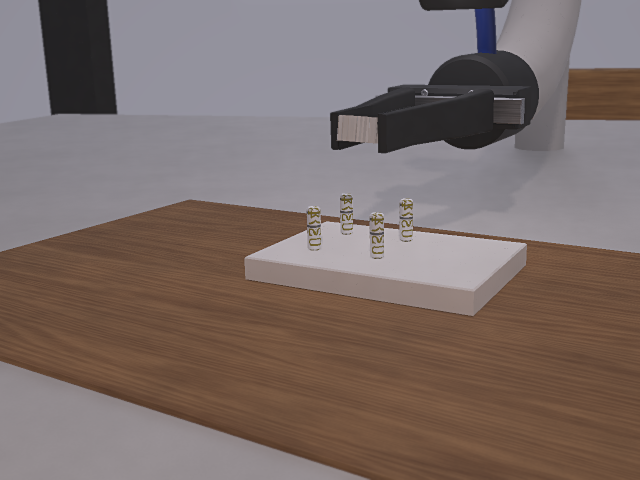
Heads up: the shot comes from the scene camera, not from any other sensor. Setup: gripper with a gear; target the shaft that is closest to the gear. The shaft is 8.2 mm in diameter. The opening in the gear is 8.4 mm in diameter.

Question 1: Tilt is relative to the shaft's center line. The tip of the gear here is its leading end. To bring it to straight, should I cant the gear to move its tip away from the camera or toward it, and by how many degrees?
Tip away from the camera, 8°

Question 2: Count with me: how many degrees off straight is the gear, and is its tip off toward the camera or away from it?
8 degrees, toward the camera.

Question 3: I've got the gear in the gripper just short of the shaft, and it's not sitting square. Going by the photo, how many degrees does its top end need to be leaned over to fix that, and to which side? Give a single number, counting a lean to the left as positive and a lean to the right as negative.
6°

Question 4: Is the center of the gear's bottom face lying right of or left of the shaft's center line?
left

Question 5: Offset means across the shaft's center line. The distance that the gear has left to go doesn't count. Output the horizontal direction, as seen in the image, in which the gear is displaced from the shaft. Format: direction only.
left

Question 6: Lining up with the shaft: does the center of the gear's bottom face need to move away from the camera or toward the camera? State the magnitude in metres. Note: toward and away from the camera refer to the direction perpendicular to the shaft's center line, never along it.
Can't tell exactly from this view: somewhere between 0.0100 m toward and 0.0010 m away. I'd look again from closer, or from another side.

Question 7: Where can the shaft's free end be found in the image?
(376, 213)

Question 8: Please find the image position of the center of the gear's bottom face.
(359, 142)

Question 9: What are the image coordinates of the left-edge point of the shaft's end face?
(371, 213)

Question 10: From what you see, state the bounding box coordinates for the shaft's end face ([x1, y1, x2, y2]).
[371, 212, 382, 214]

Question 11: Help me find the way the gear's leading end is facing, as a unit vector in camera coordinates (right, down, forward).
[-0.08, 0.99, 0.13]

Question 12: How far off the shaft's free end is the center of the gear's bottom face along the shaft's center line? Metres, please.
0.0396 m

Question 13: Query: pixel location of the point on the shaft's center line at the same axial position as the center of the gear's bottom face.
(376, 142)

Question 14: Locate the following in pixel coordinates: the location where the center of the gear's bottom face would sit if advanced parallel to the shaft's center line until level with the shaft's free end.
(360, 211)

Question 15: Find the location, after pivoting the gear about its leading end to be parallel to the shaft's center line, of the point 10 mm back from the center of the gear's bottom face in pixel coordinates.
(359, 123)
